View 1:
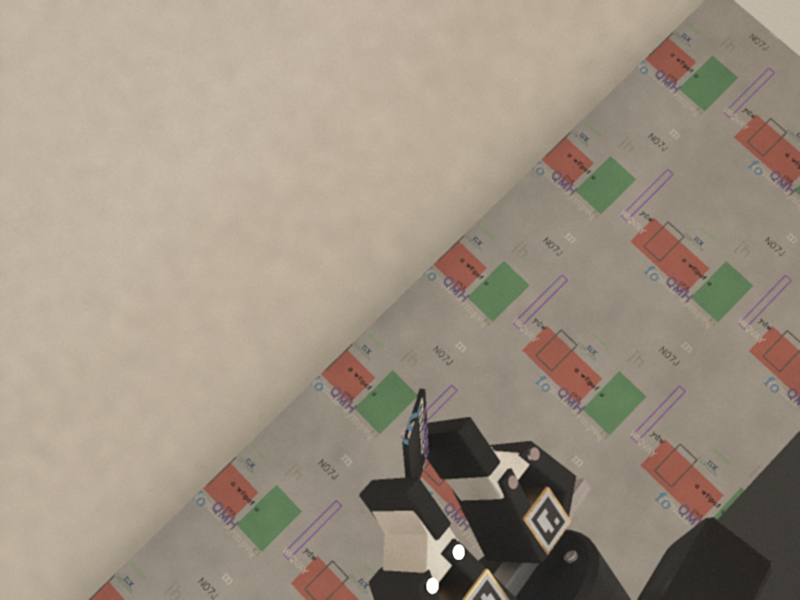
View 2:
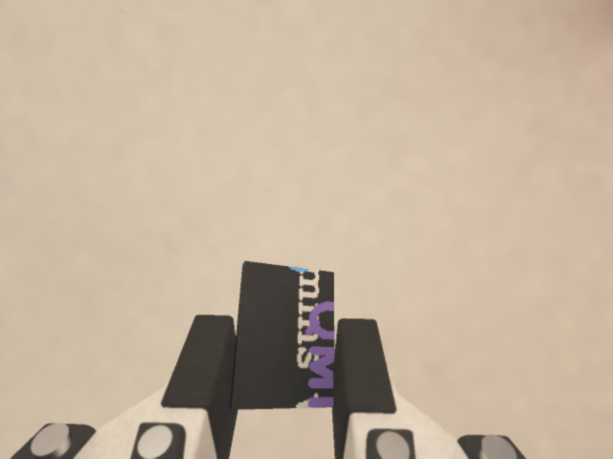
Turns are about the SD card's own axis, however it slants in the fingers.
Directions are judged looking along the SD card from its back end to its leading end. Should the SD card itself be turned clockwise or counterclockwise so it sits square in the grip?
counterclockwise
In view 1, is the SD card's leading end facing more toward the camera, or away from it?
toward
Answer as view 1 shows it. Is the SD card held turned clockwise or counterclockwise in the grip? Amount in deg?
counterclockwise, 22 degrees
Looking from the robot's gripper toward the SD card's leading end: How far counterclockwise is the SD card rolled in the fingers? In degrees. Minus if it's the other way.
-22
